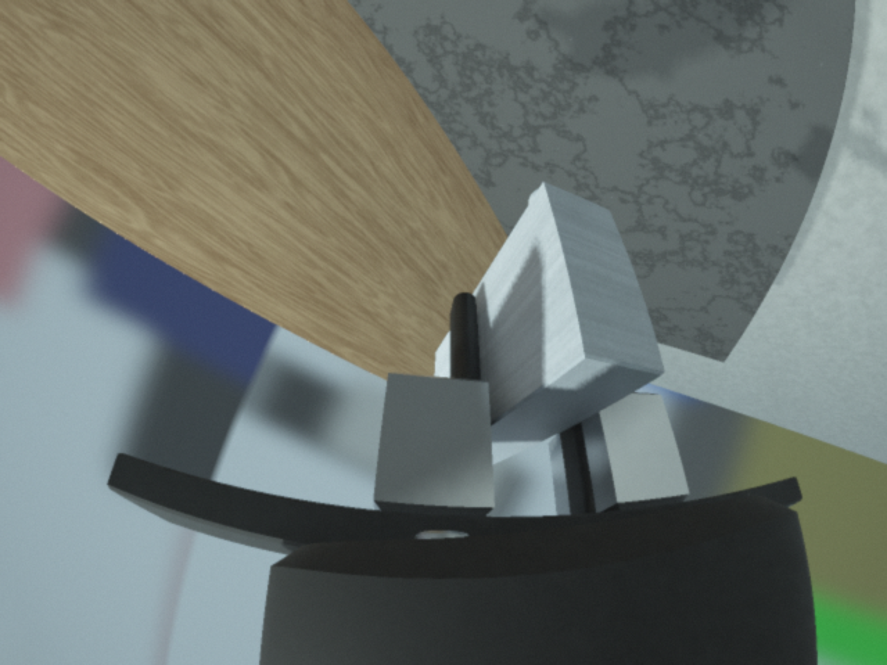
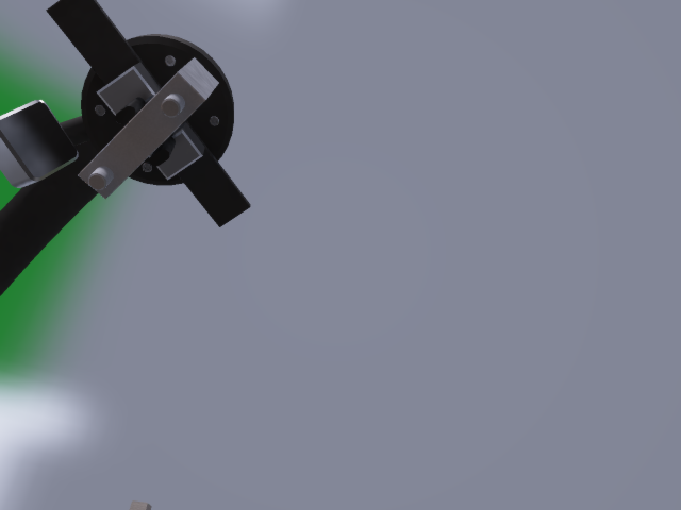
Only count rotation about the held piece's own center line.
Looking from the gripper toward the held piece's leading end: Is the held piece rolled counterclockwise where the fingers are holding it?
no
